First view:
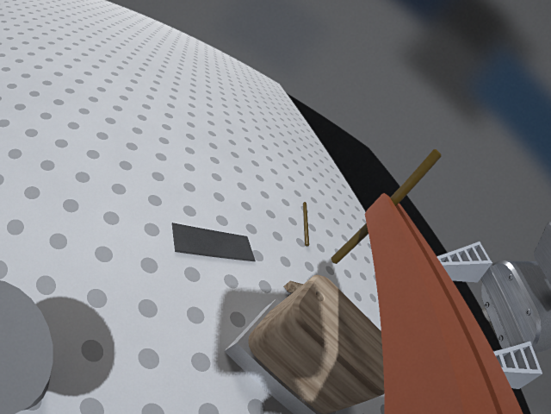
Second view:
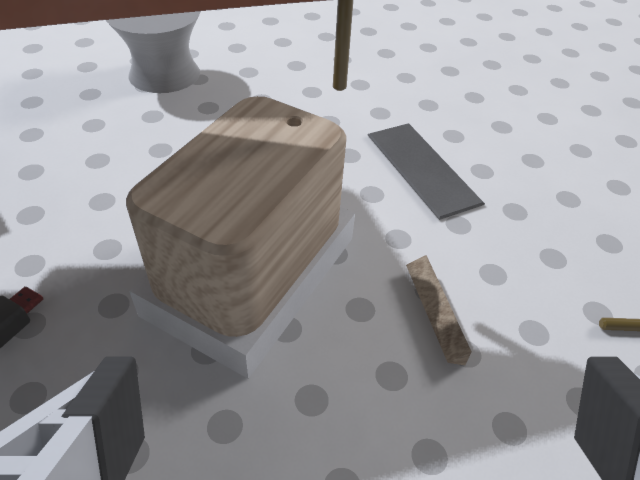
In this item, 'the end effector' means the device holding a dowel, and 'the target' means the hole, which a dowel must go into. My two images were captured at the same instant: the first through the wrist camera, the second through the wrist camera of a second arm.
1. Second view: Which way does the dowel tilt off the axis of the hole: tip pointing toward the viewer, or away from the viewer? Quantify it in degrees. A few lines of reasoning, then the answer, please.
Tip at (339, 88)
20 mm back along its center line: (344, 19)
If it were straight, that would be at (344, 21)
The difference has a component of 1.8 px away from the viewer
At about 1.79 px/mm, that's 1.8 / 1.79 = 1.0 mm
Its back end leans asin(1.0 / 20) = 3° that way, so its tip points toward the viewer
Final answer: Toward, 3°

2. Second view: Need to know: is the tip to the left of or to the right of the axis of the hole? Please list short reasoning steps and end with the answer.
Tip at (339, 88), hole at (294, 121)
Gap along the axis ≈ 11.3 mm
Pushed straight in, it lands at (336, 121)
Its miss has a component of 42.7 px to the right
Scale that way ≈ 3.33 px/mm
Offset = 42.7 / 3.33 = 12.8 mm
Final answer: Right

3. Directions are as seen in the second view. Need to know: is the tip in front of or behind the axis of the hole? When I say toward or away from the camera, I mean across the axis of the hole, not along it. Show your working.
The second view: tip at (339, 88), hole at (294, 121)
The first view: tip at (333, 261), hole at (320, 296)
Let g be the gap along the axis, d the offset away from the second view's camera, and s the offset to the right in the second view
s ≈ 12.8 mm
In the second view it looks 9.3 mm out along the axis: 0.82 g + 0.58 d - 0.03 s = 9.3
In the first view it looks 14.4 mm out along the axis: 0.82 g - 0.38 d + 0.43 s = 14.4
Solving: g = 11.2 mm, d = 0.8 mm
Final answer: Behind
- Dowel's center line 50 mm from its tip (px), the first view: (411, 182)
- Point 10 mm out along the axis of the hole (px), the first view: (335, 284)
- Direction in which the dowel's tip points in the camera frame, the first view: [-0.52, 0.69, 0.50]
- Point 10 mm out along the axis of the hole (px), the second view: (294, 92)
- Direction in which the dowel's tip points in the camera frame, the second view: [-0.04, 0.71, 0.70]
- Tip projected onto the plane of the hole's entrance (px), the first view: (317, 274)
